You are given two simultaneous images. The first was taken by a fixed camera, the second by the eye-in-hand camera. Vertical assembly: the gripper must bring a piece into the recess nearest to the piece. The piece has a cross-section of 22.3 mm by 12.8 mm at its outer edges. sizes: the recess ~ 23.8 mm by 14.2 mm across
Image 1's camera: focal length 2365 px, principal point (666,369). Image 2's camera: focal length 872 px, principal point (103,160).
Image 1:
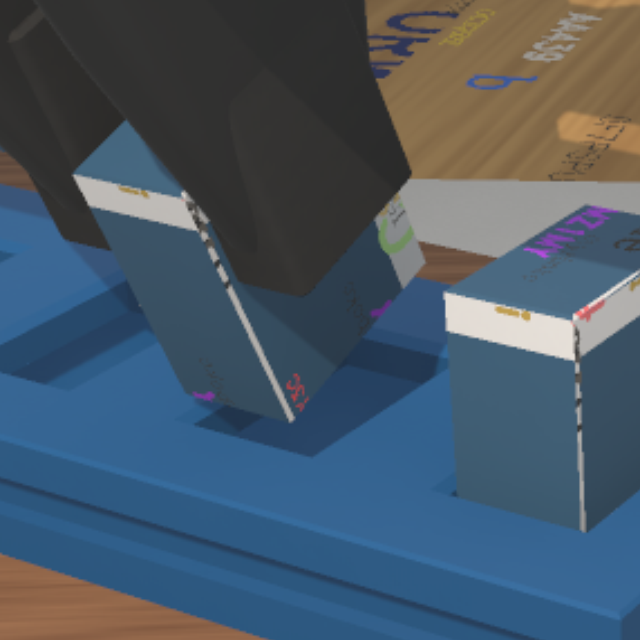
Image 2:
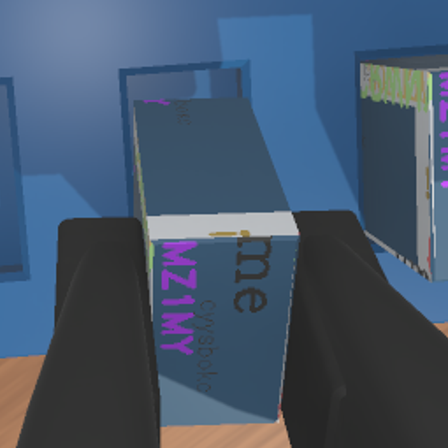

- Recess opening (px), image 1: (327,384)
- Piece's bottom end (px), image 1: (308,329)
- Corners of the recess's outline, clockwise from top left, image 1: (187,417), (343,324), (460,352), (309,451)
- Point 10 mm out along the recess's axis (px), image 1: (319,288)
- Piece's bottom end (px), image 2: (187,182)
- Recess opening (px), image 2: (190,167)
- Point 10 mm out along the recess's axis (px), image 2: (201,181)
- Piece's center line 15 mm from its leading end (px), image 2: (203,258)
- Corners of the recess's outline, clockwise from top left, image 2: (126,76), (242,67), (251,255), (139,264)
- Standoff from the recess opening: 6 mm
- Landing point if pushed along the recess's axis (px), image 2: (181,174)
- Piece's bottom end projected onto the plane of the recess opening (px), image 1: (313,385)

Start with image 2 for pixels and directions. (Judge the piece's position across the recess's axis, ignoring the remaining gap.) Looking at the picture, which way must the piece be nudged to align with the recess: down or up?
Up

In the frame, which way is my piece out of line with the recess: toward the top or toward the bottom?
bottom

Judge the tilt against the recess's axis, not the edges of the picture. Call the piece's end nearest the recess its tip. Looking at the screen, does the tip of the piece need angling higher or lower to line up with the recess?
Lower

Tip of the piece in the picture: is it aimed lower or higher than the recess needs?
higher

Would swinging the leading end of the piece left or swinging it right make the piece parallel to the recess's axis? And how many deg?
0°

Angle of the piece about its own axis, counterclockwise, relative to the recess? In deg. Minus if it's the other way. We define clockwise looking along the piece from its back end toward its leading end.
-2

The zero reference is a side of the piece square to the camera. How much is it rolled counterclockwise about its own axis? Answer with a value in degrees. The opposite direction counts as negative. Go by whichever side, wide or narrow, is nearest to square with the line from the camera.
-11
